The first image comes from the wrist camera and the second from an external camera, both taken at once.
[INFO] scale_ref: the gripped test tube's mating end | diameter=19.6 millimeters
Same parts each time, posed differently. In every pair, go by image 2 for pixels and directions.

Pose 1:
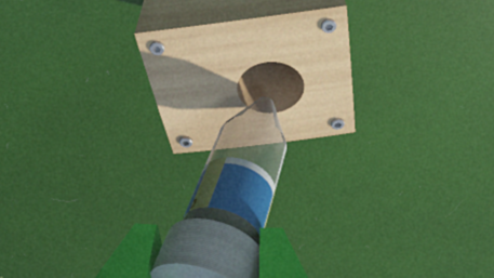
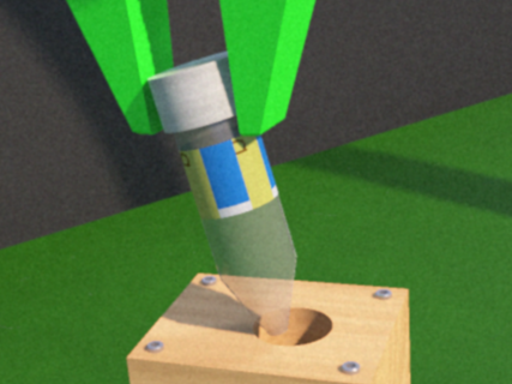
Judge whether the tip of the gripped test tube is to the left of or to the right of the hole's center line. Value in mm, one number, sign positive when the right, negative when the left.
-3.7
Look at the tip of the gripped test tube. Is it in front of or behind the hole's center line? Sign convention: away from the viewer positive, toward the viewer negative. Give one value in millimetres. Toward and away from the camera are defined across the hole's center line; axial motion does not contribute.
-3.9
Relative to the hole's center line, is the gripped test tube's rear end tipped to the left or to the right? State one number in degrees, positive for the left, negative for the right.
12.2

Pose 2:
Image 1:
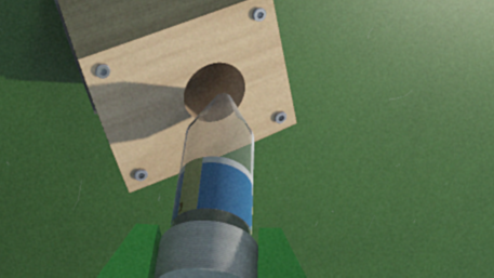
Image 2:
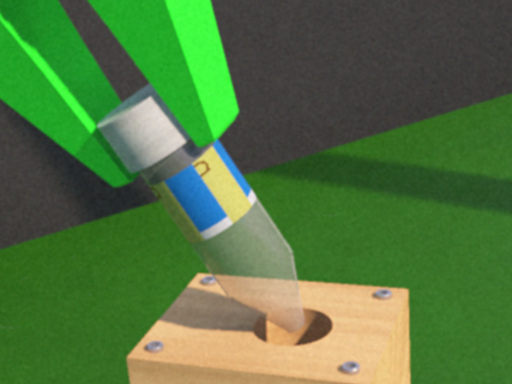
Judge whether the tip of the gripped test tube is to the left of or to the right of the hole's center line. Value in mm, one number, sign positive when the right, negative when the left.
0.9
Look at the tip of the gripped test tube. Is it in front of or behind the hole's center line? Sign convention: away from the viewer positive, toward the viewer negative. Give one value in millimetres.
-2.9
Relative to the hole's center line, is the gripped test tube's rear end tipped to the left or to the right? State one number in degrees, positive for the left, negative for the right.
28.2

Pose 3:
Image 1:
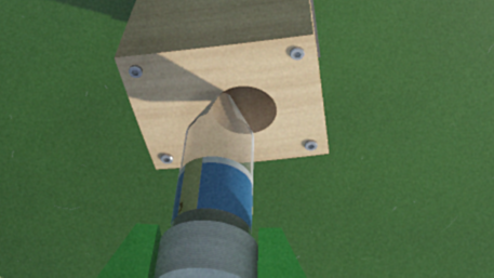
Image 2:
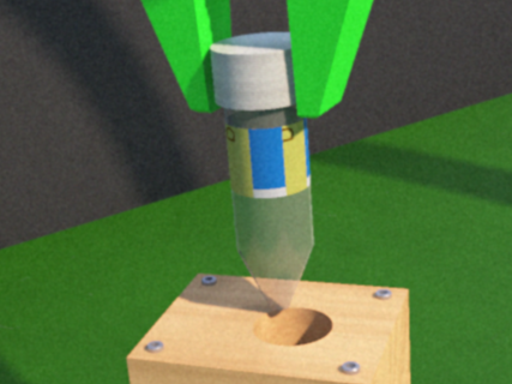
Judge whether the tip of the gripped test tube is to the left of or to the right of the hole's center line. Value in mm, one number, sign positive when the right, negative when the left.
-2.9
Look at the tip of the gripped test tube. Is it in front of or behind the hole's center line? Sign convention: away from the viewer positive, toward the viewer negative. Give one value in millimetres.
8.3
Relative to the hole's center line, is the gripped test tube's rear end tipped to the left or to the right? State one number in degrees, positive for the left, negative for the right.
0.0

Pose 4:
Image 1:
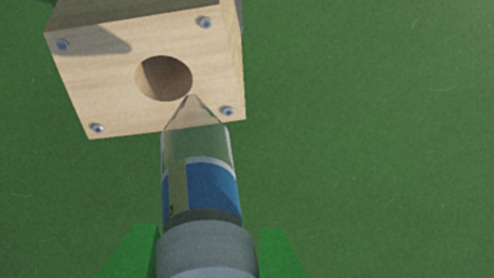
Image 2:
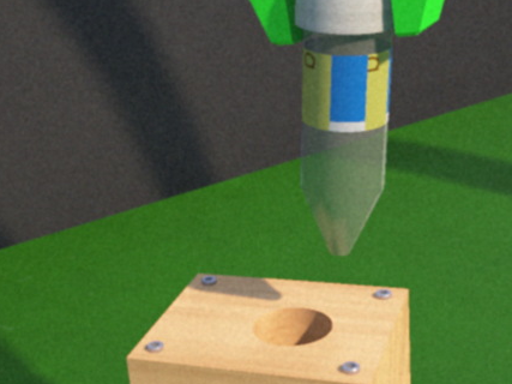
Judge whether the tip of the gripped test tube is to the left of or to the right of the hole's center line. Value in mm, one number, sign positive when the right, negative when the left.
12.8
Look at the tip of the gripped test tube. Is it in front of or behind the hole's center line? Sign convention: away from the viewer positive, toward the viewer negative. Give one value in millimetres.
1.5
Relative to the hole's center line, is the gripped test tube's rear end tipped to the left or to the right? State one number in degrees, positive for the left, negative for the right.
-4.3

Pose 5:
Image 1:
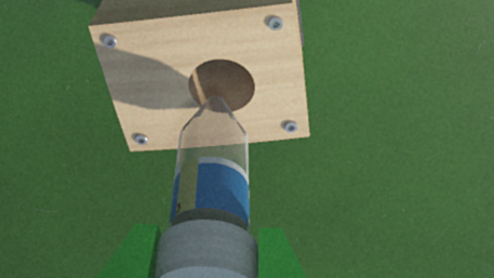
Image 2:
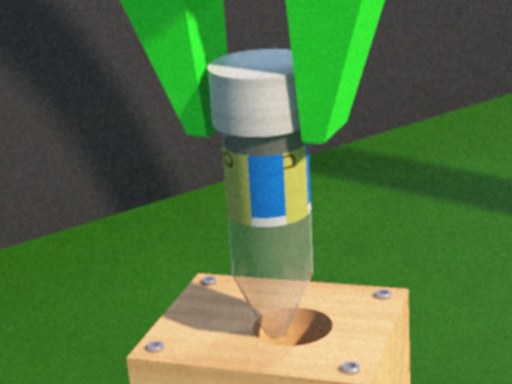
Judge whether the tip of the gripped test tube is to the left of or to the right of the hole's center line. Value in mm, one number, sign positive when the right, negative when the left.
-4.3
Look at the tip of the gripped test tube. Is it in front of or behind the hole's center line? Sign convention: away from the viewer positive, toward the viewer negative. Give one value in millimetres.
-4.0
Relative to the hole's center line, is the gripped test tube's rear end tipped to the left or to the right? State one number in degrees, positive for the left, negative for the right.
-1.0
